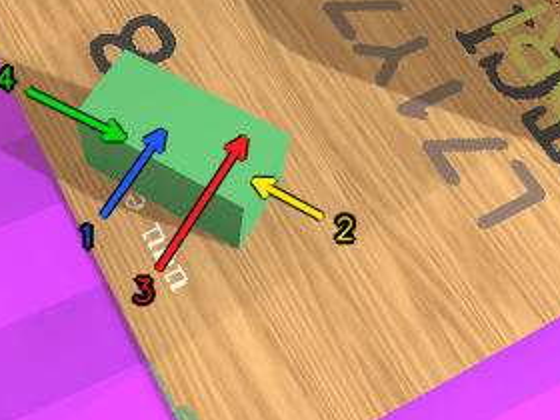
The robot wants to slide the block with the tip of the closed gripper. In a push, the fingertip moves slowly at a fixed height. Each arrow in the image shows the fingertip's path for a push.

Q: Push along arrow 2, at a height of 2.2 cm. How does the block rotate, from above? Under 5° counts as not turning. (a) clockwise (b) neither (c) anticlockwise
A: b
